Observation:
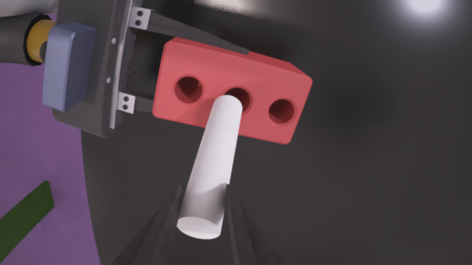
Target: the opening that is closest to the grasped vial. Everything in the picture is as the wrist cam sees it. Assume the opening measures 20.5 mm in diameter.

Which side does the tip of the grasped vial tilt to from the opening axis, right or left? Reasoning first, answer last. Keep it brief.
Tip at [227, 106]
50 mm back along its center line: [214, 159]
If it were straight, that would be at [233, 140]
The difference has a component of 22.6 px left
At about 1.91 px/mm, that's 22.6 / 1.91 = 11.8 mm
Its back end leans asin(11.8 / 50) = 14° that way, so its tip points right
Final answer: right
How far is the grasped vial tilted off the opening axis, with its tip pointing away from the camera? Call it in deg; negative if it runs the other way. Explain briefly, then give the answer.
Tip at [227, 106]
50 mm back along its center line: [214, 159]
If it were straight, that would be at [233, 140]
The difference has a component of 17.2 px away from the camera
At about 1.66 px/mm, that's 17.2 / 1.66 = 10.4 mm
Its back end leans asin(10.4 / 50) = 12° that way, so its tip points towards the camera
Final answer: -12
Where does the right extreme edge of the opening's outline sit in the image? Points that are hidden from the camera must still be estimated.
[250, 99]
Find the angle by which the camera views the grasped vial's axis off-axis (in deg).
36
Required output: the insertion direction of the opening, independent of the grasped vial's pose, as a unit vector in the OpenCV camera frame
[-0.08, -0.44, 0.90]
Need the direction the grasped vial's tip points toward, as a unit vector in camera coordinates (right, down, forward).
[0.12, -0.64, 0.76]
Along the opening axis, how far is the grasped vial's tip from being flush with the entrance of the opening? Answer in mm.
11.1 mm
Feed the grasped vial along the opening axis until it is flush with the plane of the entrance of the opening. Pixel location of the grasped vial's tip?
[227, 101]
